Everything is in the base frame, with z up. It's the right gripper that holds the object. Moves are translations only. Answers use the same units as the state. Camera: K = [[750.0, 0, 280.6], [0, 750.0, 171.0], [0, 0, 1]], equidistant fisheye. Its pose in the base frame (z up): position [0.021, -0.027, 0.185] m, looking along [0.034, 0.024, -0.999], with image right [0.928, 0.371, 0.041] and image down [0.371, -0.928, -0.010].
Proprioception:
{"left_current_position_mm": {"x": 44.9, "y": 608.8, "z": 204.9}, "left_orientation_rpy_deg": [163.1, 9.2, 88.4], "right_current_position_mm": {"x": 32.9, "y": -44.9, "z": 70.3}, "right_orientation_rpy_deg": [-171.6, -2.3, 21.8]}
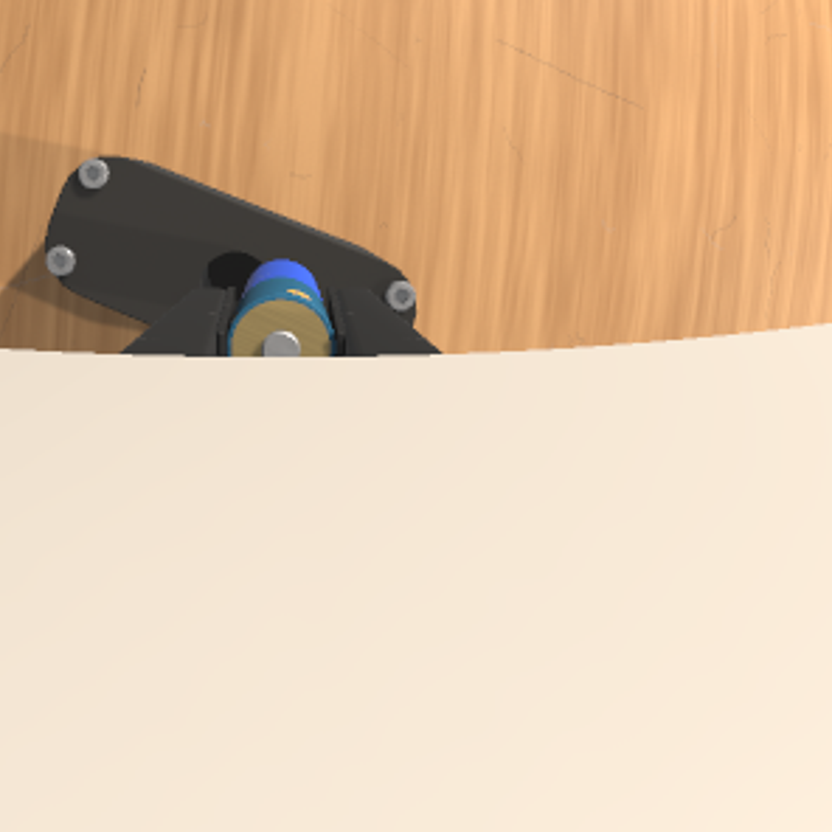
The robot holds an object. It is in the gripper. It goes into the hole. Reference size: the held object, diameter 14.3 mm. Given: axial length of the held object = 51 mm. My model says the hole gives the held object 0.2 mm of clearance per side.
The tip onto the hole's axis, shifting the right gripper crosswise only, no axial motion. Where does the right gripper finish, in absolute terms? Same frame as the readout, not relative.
{"x": 24.1, "y": -47.7, "z": 70.3}
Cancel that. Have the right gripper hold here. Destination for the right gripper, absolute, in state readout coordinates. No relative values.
{"x": 32.9, "y": -44.9, "z": 70.3}
